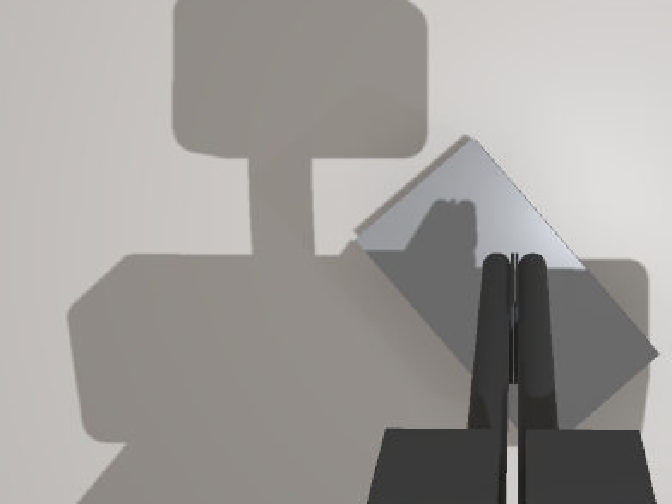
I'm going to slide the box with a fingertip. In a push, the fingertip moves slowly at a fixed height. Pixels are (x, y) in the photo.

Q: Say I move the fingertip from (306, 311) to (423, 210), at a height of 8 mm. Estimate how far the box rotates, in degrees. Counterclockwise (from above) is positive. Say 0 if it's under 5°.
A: -22
